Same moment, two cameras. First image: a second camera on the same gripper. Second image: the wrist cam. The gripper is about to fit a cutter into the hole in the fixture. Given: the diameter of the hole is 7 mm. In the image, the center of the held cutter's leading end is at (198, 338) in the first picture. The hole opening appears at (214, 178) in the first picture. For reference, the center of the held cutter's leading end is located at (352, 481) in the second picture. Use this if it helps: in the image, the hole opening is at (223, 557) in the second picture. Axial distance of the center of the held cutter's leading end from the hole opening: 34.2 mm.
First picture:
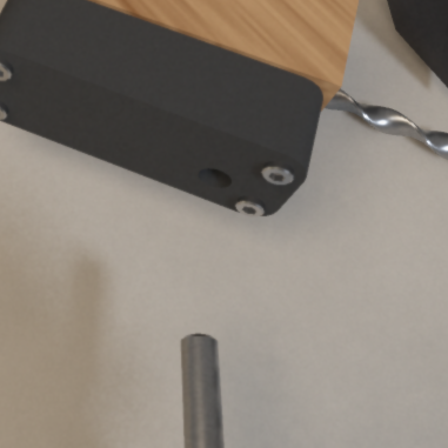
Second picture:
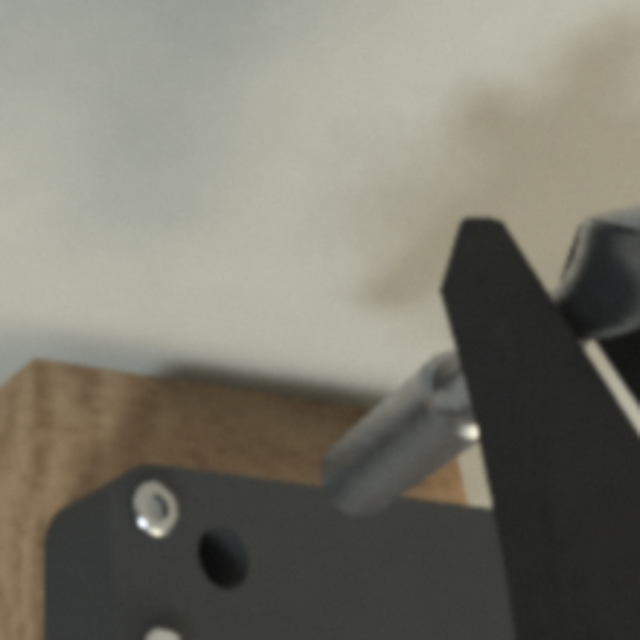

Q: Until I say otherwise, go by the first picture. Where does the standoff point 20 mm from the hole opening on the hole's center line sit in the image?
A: (190, 260)
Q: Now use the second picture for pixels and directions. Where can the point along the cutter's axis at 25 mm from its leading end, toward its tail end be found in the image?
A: (449, 404)
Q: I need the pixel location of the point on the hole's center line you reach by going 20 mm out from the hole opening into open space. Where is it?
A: (317, 519)
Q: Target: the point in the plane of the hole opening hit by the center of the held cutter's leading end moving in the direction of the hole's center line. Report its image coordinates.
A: (184, 552)
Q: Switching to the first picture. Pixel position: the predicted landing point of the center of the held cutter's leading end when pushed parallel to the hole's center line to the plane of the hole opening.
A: (239, 187)
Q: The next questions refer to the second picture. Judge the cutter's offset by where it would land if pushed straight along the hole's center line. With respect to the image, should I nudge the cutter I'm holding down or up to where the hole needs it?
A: down
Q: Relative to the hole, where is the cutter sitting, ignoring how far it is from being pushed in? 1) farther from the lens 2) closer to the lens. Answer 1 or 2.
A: 2
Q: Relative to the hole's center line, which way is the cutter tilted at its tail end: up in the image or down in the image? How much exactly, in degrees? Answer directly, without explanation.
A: 5 deg up
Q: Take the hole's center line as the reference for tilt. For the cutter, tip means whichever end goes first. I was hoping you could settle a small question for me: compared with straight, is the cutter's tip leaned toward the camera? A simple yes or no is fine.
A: No
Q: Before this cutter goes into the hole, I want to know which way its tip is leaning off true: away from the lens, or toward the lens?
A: Away from the lens
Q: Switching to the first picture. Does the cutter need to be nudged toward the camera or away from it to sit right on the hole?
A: Toward it
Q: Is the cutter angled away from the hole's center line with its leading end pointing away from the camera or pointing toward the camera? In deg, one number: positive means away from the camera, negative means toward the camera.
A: -2
